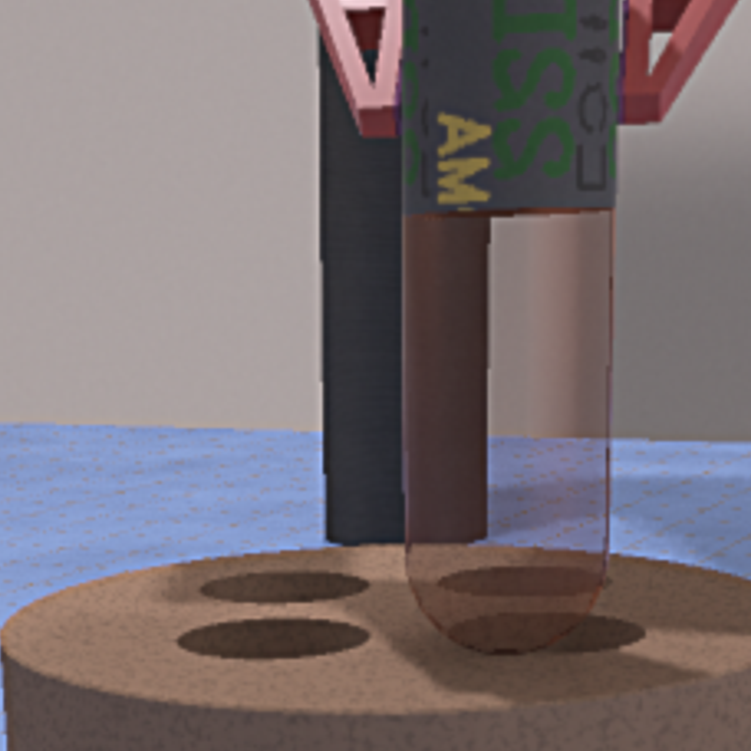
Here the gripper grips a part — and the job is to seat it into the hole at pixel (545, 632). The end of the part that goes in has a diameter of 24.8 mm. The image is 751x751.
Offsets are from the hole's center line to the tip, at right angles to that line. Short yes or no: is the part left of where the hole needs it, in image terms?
Yes
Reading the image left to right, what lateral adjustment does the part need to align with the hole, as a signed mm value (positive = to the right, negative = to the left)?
+5 mm
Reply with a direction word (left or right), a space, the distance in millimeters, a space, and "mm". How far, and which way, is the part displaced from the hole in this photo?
left 5 mm
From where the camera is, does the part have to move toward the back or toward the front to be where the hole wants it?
back
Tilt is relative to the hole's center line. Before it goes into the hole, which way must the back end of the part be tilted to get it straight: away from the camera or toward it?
The back end must be tilted 2° toward the camera.
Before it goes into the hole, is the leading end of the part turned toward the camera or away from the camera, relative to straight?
toward
